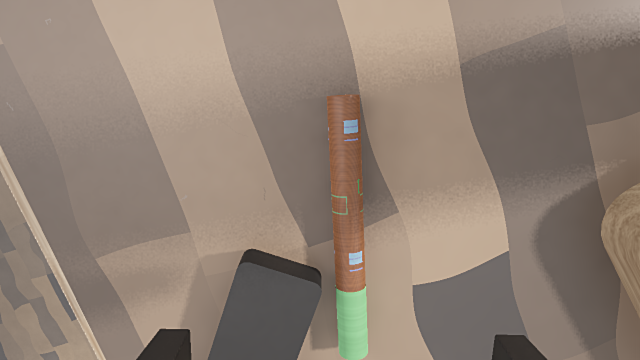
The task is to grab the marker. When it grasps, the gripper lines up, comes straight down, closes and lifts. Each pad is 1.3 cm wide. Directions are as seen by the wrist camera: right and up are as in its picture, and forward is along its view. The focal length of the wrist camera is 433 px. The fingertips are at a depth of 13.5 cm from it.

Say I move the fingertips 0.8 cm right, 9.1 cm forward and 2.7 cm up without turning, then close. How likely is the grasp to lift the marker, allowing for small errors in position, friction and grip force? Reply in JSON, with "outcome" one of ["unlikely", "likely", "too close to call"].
{"outcome": "likely"}

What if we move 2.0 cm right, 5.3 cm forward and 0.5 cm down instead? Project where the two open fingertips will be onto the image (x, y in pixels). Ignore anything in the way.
[273, 313] and [490, 317]

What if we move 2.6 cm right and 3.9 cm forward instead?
[284, 310] and [518, 314]

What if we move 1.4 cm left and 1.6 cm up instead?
[146, 297] and [448, 303]

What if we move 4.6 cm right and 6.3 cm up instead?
[338, 145] and [638, 152]

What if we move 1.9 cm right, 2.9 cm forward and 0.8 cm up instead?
[265, 297] and [512, 302]
